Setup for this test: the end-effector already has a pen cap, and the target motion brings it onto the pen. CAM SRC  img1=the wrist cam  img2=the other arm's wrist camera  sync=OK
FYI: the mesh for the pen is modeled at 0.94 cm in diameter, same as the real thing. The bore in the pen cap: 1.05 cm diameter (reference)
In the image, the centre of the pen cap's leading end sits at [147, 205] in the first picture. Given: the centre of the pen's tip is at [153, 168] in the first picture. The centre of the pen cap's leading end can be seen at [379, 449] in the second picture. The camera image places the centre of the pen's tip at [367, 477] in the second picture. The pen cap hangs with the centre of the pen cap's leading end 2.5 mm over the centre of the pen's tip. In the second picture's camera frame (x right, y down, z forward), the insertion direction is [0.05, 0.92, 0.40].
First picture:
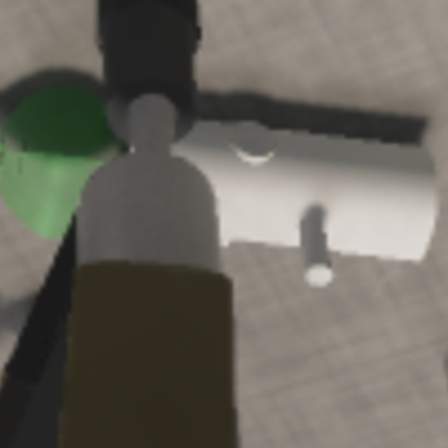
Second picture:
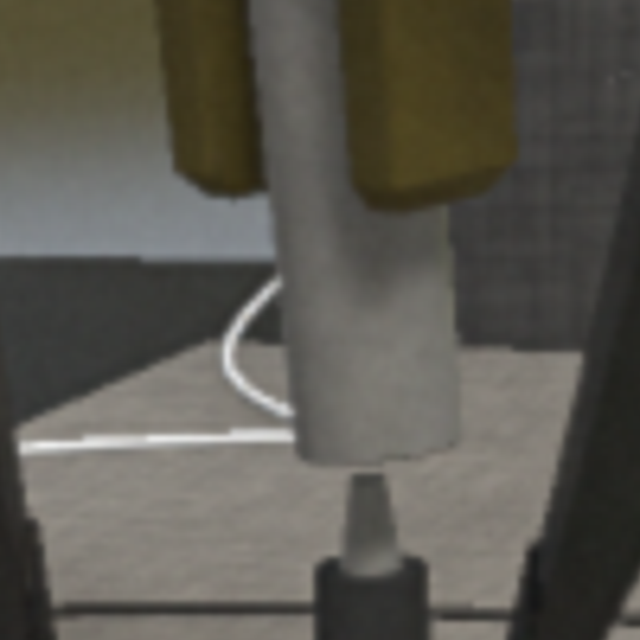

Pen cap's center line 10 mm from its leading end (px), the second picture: [366, 308]
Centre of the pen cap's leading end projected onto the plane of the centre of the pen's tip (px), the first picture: [147, 183]
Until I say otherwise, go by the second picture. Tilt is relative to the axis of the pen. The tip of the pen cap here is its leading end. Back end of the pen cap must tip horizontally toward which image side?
Right
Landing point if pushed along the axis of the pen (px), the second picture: [380, 482]
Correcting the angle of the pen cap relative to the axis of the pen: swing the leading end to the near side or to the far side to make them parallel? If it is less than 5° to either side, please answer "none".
none
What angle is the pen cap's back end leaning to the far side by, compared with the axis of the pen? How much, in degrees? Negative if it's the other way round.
+3.5
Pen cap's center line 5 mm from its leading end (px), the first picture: [149, 246]
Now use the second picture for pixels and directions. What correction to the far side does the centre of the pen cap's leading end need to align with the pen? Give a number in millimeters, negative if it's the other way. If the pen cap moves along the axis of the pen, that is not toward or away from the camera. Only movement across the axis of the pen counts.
+2
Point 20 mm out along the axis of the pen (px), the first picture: [161, 363]
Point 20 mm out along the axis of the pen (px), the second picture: [358, 196]
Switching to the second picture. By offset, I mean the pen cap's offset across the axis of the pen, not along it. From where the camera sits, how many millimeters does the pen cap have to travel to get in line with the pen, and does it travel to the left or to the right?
1 mm, to the left
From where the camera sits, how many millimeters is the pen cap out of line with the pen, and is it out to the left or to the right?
1 mm, to the right
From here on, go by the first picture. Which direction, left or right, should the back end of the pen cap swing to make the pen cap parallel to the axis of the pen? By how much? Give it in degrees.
0.4° left
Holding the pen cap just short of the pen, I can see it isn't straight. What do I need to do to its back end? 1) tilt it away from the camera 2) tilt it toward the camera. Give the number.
1
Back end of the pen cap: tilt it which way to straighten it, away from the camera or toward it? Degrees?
Away from the camera, 4.7°
